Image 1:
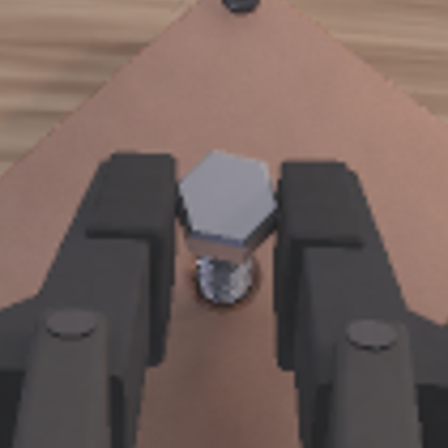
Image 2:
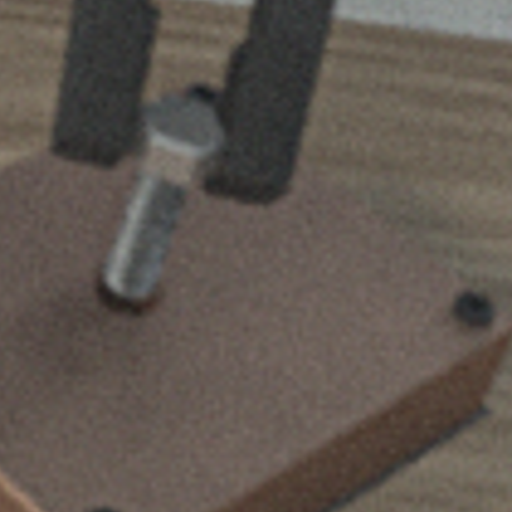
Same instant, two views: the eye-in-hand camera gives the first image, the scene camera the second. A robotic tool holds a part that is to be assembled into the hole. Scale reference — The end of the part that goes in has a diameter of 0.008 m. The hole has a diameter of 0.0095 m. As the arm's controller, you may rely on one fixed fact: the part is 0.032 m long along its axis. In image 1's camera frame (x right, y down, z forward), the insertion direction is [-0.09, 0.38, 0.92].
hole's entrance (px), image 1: (223, 275)
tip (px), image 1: (223, 278)
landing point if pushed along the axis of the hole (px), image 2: (127, 285)
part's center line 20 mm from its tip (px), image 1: (225, 230)
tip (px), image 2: (129, 280)
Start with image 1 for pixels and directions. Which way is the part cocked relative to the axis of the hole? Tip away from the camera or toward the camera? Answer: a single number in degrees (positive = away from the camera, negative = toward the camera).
0
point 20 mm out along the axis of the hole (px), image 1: (225, 227)
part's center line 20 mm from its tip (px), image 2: (163, 180)
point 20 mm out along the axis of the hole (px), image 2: (161, 189)
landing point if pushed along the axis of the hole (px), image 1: (223, 280)
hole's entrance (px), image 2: (127, 289)
